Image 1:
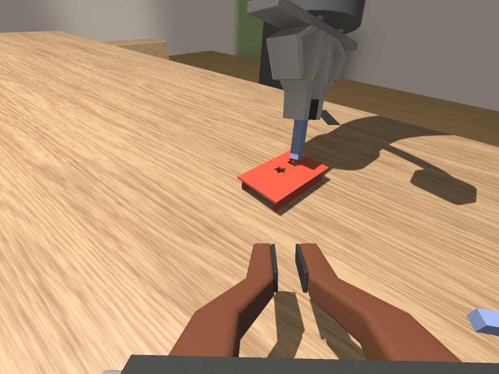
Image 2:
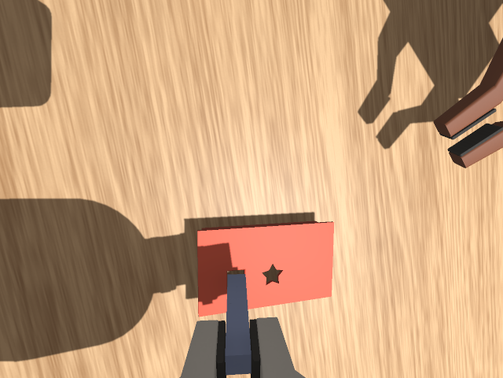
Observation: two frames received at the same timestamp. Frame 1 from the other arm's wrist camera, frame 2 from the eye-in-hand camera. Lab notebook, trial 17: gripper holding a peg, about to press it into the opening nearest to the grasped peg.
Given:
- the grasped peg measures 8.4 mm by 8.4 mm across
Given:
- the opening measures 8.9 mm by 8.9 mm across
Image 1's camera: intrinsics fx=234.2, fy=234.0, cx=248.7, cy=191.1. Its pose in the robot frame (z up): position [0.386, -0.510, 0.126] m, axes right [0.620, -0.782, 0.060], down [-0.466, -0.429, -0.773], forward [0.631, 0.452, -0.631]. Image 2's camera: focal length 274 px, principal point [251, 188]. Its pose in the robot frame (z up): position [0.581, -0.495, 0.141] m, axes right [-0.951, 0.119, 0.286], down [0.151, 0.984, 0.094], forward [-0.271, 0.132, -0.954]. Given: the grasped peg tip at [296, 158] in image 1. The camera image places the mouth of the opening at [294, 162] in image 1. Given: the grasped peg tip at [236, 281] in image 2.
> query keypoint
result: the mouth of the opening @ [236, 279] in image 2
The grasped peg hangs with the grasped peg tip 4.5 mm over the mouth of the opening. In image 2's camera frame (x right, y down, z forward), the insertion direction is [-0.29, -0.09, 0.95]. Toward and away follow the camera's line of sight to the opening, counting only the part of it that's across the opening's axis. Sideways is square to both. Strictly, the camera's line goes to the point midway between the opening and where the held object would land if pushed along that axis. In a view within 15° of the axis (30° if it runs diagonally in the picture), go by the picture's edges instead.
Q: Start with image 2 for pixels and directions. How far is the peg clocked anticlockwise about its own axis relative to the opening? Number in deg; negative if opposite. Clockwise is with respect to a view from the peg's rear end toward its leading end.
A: +3

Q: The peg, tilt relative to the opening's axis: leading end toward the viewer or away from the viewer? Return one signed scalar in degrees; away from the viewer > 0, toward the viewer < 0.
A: -6

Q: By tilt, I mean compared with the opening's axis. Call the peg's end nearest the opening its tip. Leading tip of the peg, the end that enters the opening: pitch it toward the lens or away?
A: Away

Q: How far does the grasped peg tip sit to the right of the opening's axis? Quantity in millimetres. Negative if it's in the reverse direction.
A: -0.2

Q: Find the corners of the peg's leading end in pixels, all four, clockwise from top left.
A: [227, 274], [245, 273], [245, 288], [228, 289]

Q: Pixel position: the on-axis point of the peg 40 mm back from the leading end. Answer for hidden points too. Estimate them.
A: [238, 356]

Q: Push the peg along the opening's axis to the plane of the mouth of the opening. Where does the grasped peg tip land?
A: [234, 278]

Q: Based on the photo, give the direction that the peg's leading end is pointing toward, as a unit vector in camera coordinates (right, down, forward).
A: [-0.06, -0.31, 0.95]

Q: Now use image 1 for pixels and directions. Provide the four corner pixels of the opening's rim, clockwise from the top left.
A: [287, 162], [293, 158], [300, 162], [294, 166]

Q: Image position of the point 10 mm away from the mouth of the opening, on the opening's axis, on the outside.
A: [296, 152]

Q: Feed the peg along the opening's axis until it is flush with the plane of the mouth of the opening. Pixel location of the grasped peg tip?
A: [295, 162]

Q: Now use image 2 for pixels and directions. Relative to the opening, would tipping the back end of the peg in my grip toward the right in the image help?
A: Yes

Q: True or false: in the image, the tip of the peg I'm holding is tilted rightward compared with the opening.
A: True
